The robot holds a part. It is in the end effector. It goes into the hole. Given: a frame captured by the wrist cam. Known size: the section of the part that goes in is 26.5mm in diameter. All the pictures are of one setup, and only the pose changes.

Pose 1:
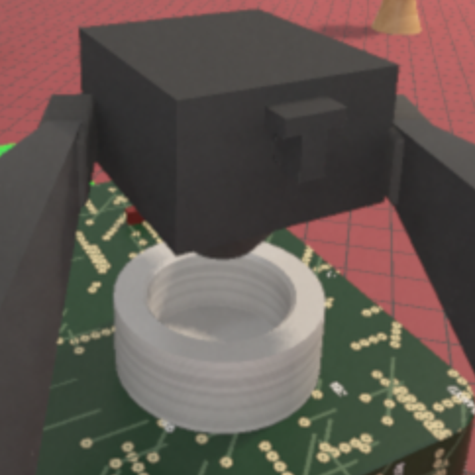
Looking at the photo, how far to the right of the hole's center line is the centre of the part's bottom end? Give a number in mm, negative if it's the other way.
0.0

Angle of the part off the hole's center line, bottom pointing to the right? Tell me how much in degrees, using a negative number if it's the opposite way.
0
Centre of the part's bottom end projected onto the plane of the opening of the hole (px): (218, 289)
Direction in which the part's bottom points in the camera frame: [-0.01, 0.95, 0.31]

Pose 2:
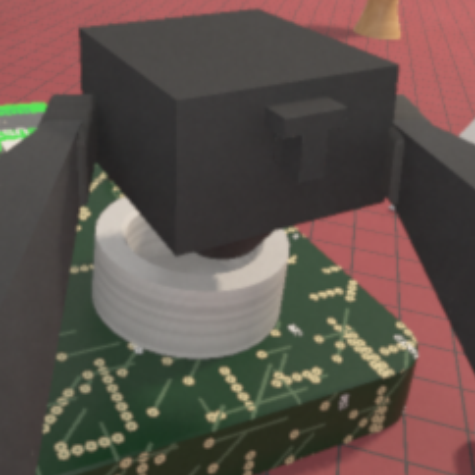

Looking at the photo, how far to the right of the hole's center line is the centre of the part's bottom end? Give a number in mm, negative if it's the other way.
5.5

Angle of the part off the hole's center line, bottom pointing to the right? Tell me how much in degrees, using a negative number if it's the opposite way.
5
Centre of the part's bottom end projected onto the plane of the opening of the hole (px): (216, 271)
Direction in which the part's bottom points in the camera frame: [-0.01, 0.95, 0.31]

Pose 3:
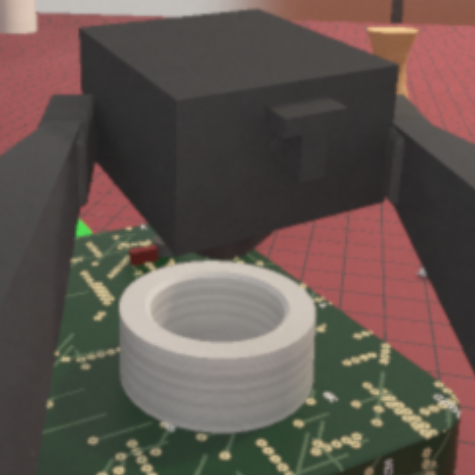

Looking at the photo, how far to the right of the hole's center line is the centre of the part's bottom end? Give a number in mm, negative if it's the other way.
0.5

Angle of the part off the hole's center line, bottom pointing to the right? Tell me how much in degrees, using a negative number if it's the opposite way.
-1
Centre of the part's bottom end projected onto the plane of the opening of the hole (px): (218, 330)
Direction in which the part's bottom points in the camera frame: [-0.01, 0.95, 0.31]
